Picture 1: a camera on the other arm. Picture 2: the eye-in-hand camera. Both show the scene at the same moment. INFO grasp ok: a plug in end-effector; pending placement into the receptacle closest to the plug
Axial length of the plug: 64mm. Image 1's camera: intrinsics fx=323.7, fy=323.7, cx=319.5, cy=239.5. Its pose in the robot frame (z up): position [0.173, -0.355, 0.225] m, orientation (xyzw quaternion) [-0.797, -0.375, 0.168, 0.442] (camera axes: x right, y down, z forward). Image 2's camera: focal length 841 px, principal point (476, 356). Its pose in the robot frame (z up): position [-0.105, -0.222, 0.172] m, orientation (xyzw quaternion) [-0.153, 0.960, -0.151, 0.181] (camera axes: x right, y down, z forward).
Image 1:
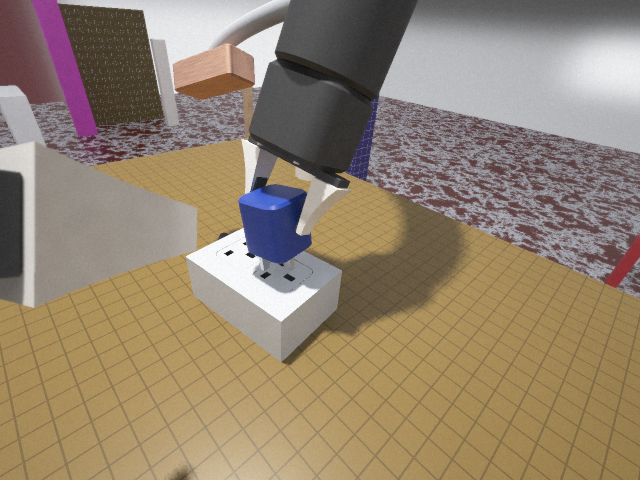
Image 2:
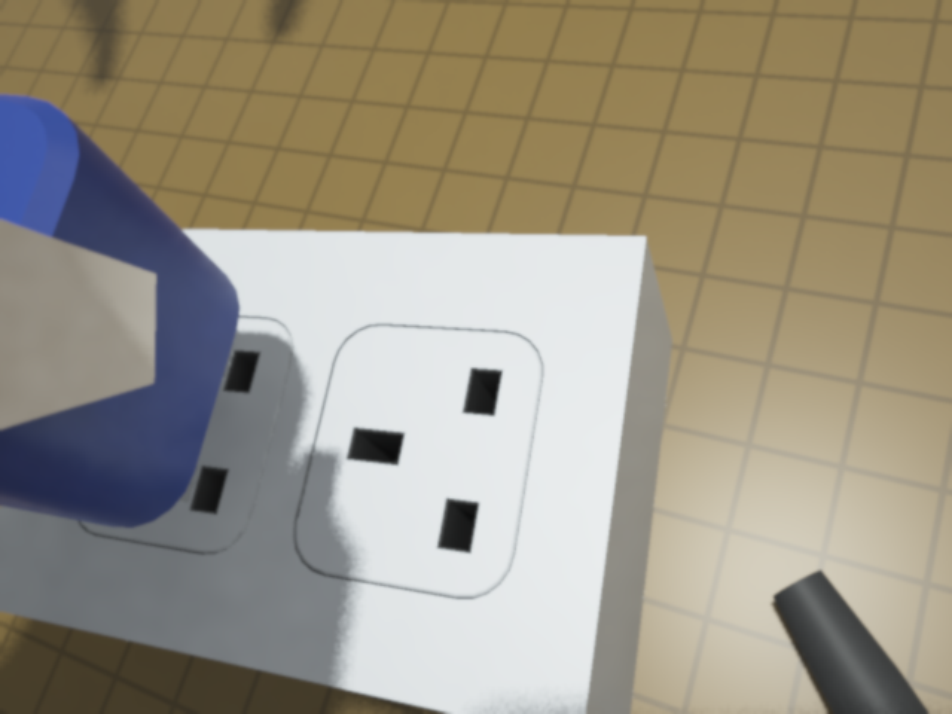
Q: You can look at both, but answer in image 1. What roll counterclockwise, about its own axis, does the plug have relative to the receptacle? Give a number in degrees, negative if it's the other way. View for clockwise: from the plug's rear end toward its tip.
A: -1

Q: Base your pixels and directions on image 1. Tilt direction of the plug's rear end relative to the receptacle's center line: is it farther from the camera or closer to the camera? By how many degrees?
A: Farther, 6°

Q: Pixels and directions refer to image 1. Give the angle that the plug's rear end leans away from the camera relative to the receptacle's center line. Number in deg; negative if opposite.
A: 6

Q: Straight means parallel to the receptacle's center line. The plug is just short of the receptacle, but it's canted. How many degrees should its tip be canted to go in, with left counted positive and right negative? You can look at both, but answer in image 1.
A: +7°

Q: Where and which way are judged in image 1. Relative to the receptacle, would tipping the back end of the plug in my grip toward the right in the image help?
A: Yes
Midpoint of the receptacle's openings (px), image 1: (282, 273)
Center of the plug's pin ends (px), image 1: (282, 266)
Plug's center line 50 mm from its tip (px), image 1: (275, 211)
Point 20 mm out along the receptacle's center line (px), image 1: (282, 254)
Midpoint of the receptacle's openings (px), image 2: (182, 424)
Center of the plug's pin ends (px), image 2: (153, 411)
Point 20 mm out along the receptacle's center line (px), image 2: (107, 390)
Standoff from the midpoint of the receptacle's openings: 8 mm
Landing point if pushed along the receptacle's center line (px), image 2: (182, 424)
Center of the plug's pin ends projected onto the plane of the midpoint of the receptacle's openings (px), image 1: (282, 273)
